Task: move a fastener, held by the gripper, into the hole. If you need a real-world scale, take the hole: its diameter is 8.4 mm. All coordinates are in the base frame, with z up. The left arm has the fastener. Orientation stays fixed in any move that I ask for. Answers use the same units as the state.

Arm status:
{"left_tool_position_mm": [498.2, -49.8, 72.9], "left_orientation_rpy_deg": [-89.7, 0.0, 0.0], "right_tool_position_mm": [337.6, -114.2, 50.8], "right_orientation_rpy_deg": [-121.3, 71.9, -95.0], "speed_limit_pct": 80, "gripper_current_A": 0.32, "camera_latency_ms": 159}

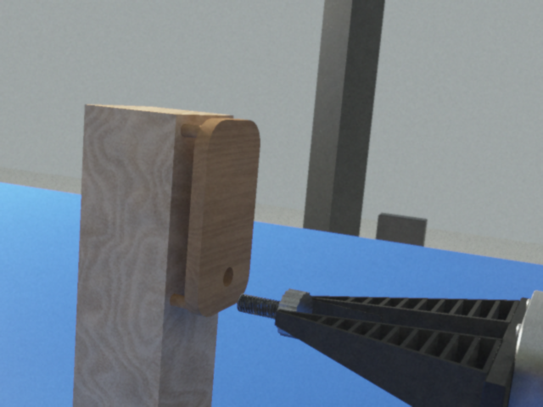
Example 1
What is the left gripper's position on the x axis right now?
498.2 mm
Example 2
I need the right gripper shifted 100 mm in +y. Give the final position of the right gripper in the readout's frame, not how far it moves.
[337.6, -14.2, 50.8]
